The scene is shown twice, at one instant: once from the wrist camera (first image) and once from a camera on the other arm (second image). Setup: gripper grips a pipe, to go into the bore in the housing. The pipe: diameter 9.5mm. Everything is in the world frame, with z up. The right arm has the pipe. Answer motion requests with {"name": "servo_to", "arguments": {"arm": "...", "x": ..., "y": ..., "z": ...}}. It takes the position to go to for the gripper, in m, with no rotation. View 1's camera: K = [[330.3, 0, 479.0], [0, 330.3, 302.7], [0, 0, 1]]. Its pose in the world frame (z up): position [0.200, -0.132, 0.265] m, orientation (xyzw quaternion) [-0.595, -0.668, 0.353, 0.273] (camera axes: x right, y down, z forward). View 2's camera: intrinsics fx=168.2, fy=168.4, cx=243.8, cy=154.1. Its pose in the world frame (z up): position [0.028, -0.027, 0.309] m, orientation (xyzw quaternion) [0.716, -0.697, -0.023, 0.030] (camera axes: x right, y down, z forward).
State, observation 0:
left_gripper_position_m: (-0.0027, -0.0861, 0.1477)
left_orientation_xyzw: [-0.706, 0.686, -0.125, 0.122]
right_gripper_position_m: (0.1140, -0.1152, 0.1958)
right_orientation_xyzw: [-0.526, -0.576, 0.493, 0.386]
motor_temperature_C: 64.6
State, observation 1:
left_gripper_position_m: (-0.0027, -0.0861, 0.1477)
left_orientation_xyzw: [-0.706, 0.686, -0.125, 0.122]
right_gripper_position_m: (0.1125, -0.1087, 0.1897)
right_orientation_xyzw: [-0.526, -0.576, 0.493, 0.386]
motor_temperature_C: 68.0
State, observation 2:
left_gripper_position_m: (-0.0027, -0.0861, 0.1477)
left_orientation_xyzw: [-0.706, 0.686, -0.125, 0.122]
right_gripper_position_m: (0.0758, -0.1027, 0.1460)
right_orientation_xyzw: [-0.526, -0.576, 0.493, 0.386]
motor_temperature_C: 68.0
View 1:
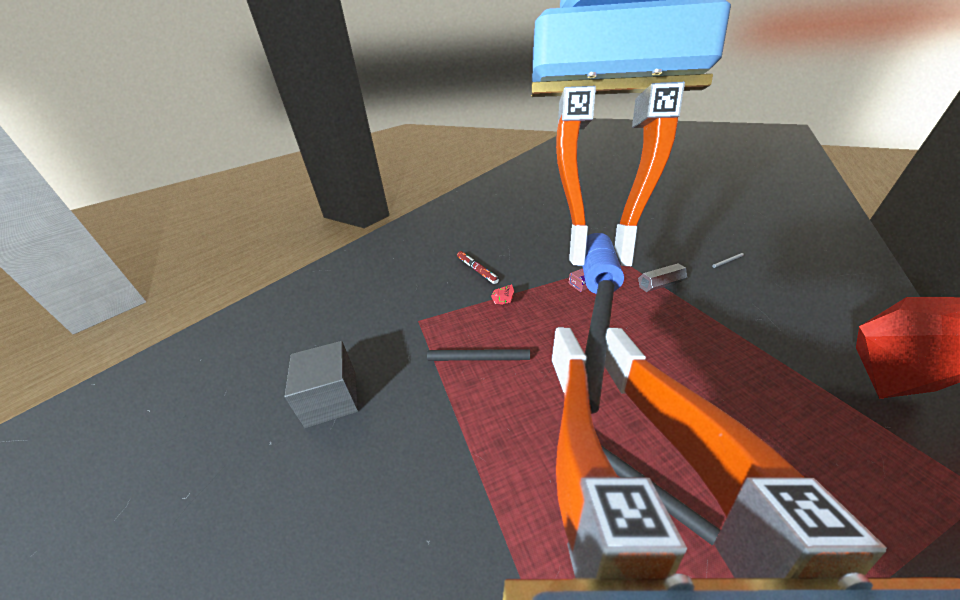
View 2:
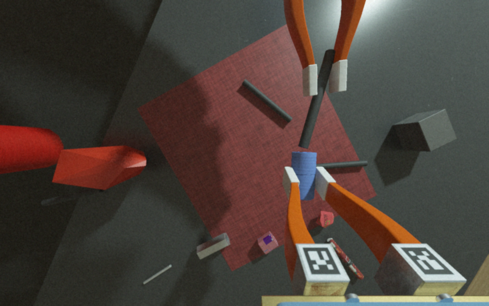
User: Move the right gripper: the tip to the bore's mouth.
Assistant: {"name": "servo_to", "arguments": {"arm": "right", "x": 0.0712, "y": -0.1032, "z": 0.1477}}
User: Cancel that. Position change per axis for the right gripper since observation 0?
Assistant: (-0.0382, 0.0125, -0.0498)
